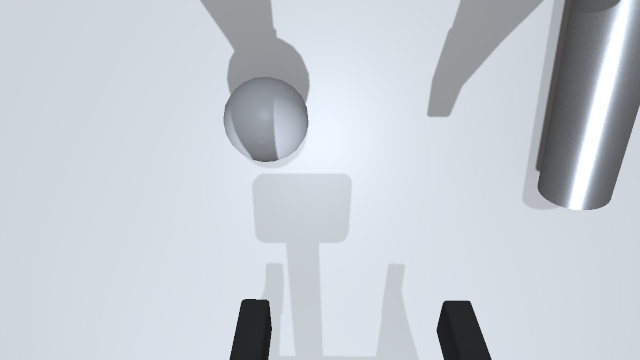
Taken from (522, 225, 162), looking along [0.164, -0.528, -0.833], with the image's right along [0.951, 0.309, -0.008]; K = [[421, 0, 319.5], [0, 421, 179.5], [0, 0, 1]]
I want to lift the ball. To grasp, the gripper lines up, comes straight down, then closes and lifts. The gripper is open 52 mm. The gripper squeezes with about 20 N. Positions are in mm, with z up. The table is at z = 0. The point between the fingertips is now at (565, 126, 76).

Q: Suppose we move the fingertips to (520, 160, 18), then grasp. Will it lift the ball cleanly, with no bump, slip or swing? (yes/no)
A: yes

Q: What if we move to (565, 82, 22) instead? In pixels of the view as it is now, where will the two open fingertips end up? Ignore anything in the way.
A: (260, 278) and (370, 278)

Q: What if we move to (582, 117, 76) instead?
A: (316, 342) and (475, 343)
